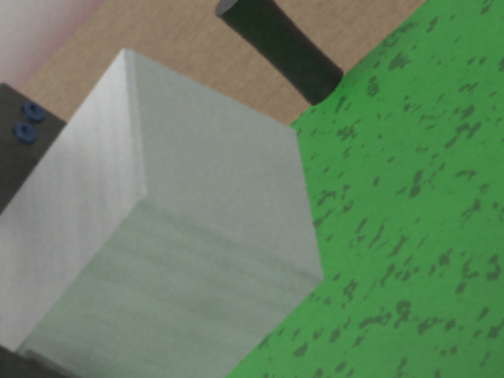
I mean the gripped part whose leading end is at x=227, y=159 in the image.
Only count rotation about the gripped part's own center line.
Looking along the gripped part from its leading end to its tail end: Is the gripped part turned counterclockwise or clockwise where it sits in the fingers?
Counterclockwise
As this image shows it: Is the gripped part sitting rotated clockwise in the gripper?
No
